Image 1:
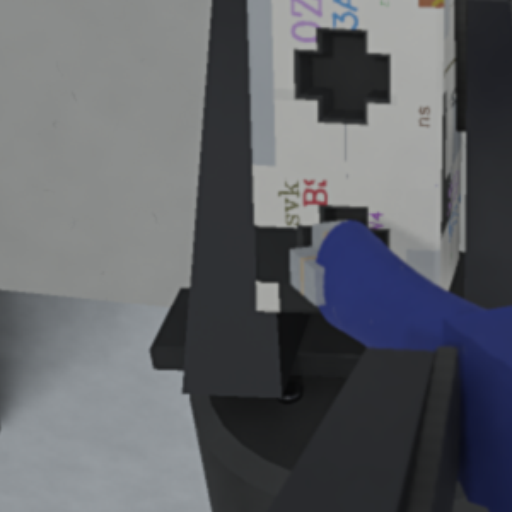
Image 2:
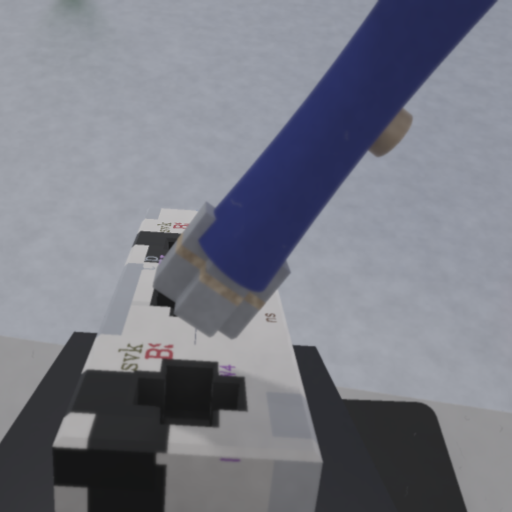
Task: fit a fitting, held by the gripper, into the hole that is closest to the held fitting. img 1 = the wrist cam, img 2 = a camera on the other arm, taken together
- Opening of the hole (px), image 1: (343, 250)
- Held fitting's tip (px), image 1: (329, 260)
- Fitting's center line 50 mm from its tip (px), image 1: (497, 389)
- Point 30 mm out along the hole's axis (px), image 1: (295, 324)
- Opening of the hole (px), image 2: (188, 389)
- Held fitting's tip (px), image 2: (193, 305)
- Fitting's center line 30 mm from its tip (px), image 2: (363, 89)
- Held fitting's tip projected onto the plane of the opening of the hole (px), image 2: (188, 381)
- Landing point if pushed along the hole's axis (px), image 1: (343, 238)
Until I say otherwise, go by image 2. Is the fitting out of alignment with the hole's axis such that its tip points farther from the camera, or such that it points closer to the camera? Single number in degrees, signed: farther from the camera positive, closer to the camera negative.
-1
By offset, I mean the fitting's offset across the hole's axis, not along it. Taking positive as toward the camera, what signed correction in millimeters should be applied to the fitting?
+2 mm
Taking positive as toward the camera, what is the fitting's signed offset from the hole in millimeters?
-2 mm
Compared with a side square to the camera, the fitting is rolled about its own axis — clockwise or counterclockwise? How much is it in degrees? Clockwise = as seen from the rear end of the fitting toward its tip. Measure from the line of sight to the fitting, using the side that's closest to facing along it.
Counterclockwise, 13 deg
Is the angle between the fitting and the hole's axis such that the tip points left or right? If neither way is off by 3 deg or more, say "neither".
Left
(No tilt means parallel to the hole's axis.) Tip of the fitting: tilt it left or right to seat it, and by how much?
Right by 33°
